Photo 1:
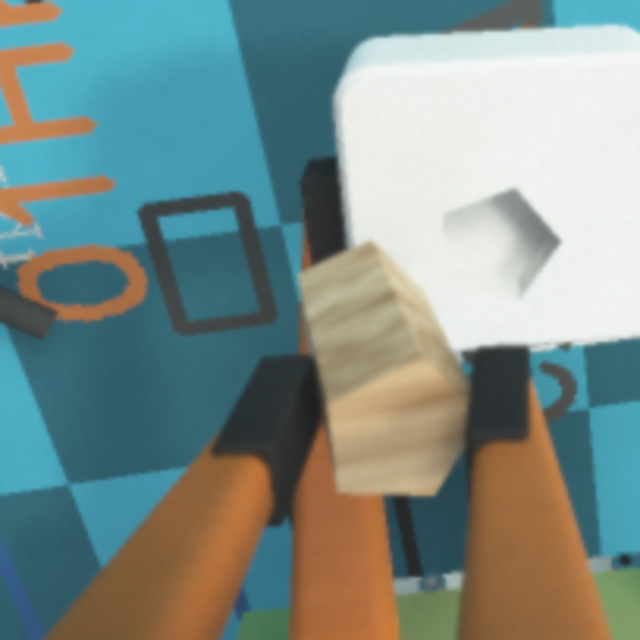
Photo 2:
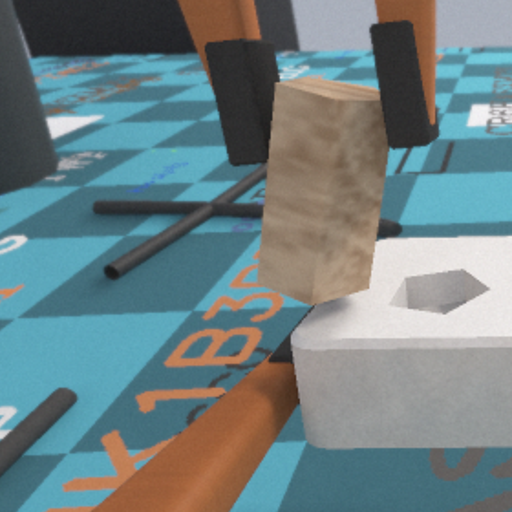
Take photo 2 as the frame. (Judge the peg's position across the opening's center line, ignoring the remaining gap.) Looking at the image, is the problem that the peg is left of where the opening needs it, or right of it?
It's left of it.

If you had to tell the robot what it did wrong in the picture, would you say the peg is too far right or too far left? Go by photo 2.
I'd say it's too far left.

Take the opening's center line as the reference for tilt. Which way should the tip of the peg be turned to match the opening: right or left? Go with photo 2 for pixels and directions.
Right
